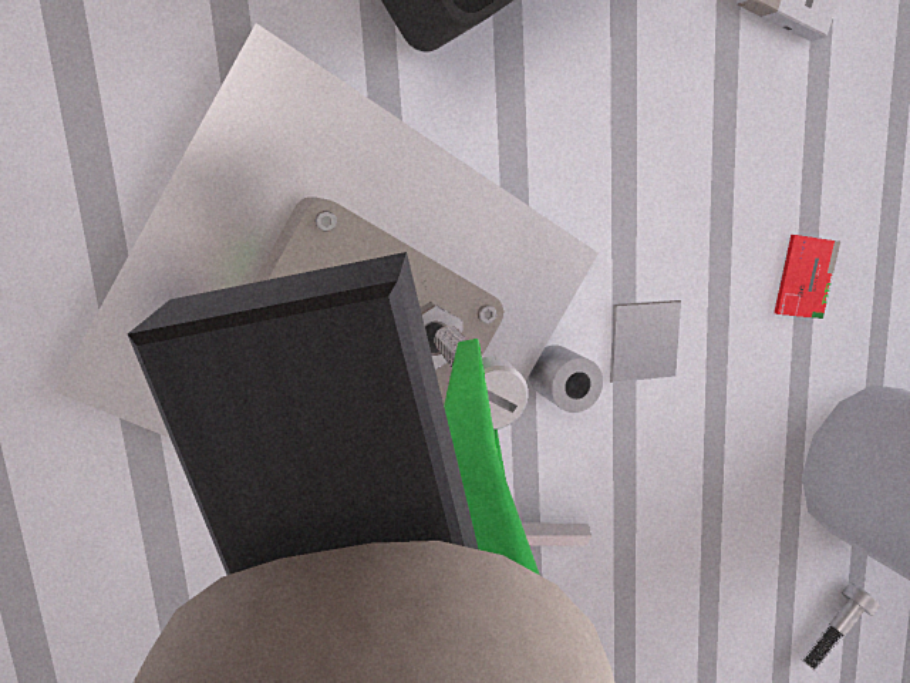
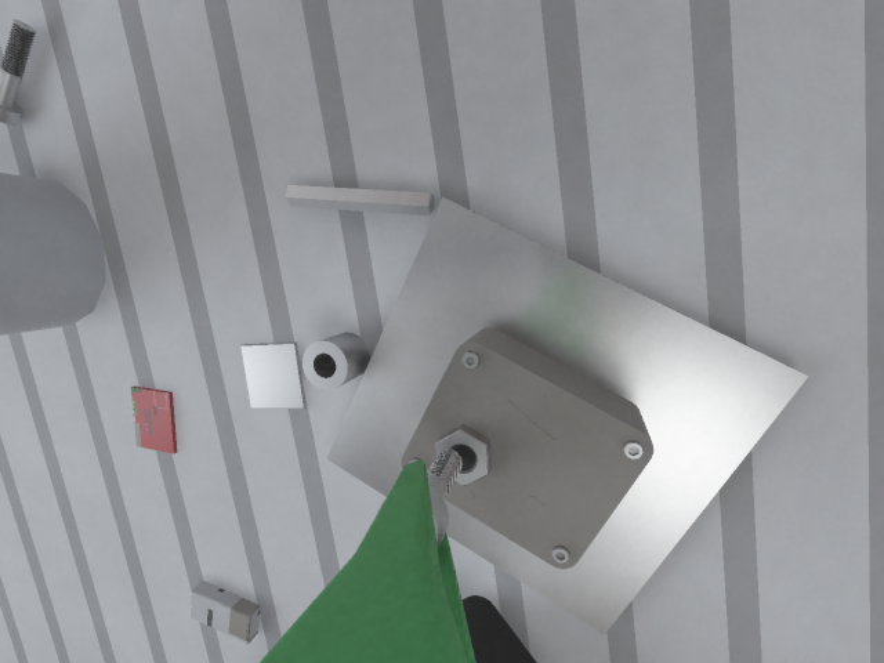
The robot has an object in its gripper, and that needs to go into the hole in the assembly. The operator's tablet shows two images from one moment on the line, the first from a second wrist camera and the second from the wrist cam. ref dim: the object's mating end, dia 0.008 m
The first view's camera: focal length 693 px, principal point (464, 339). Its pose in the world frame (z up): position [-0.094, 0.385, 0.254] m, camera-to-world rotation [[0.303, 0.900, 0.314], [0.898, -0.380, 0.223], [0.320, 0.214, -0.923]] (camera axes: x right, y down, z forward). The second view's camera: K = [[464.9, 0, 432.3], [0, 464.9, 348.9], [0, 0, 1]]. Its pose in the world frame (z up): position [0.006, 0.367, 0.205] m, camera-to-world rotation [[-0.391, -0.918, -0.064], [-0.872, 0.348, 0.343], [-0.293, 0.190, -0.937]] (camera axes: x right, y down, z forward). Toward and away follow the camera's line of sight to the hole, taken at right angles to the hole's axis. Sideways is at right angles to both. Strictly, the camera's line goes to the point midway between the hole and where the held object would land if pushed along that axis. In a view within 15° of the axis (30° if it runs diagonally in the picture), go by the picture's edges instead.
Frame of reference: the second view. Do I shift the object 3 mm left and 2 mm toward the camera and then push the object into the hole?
Not yet. That move goes the wrong way. Tilt the object's tail end 6 degrees away from the camera, pivoting on its tip. Shift the object 3 mm right and 2 mm toward the camera. Then slide it straight in.
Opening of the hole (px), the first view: (434, 338)
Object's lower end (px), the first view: (447, 338)
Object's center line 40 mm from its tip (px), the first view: (492, 394)
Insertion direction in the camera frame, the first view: [-0.32, -0.21, 0.92]
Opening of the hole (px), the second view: (461, 458)
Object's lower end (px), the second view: (450, 461)
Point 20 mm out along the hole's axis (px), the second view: (444, 489)
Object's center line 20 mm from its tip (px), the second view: (434, 486)
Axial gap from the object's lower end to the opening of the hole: 2 mm
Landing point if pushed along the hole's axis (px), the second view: (451, 458)
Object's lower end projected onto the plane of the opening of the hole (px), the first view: (445, 337)
